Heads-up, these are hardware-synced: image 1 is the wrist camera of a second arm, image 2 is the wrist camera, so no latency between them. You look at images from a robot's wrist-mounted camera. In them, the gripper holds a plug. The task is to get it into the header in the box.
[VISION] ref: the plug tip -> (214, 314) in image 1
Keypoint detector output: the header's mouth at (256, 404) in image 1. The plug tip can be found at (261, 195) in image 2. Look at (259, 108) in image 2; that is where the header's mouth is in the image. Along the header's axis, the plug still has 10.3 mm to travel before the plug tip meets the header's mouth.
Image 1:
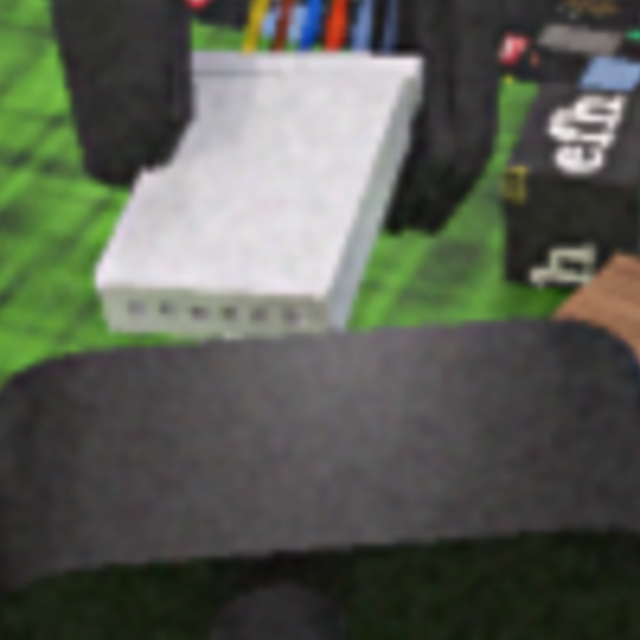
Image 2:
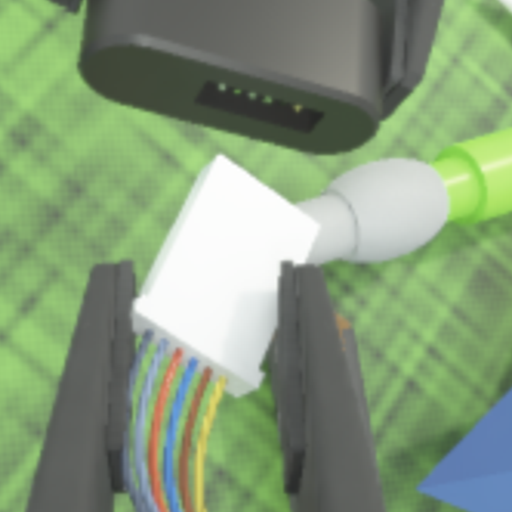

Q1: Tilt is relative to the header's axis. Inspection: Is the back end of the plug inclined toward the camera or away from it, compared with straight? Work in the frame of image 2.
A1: The back end is inclined 5.7° toward the camera.
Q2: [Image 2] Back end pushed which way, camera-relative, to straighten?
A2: Away from the camera.
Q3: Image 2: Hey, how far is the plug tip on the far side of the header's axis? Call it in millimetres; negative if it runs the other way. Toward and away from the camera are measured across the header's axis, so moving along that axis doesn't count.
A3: 3
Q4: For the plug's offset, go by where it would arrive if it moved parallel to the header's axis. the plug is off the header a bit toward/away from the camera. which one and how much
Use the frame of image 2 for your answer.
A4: away, 3 mm
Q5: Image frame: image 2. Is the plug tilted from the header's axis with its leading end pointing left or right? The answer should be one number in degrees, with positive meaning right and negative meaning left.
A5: 18.3
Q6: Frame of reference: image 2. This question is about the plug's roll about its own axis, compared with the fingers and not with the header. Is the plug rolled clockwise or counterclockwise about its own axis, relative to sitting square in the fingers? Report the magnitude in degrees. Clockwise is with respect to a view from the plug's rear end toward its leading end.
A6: 29.3° clockwise
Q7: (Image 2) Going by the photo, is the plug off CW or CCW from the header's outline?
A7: It's off 8.3° CW.
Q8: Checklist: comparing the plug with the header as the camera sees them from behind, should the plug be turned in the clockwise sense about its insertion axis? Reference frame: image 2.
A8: No
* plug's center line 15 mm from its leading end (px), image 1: (276, 159)
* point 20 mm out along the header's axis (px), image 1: (234, 172)
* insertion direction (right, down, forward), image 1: [0.09, 0.77, -0.64]
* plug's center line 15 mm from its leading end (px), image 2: (214, 295)
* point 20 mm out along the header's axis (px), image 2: (251, 255)
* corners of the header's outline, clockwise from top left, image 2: (206, 80), (326, 113), (308, 133), (192, 102)
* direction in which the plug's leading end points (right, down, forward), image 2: [0.38, -0.80, 0.46]
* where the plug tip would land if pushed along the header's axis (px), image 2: (265, 123)
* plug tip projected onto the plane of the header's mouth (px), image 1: (225, 438)
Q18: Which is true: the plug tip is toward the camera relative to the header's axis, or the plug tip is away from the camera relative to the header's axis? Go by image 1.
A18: away
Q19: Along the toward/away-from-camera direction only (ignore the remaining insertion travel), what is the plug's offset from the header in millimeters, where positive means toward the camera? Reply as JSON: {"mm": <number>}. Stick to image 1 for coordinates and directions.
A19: {"mm": -3}
